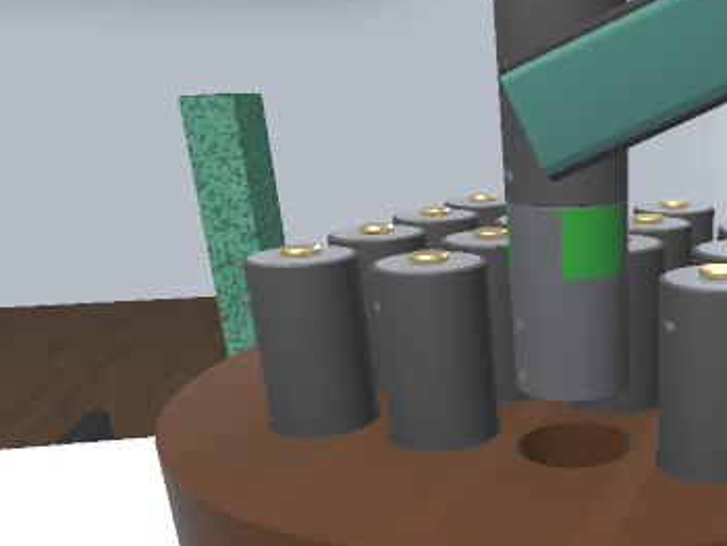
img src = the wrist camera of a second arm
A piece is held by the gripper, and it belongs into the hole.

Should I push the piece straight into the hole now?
Yes. It's lined up and straight, so push it straight in.
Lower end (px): (573, 384)
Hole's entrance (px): (574, 443)
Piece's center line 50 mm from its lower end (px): (561, 46)
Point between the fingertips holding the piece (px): (531, 120)
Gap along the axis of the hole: 10 mm
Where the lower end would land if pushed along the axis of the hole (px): (575, 443)
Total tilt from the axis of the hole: 0.1°
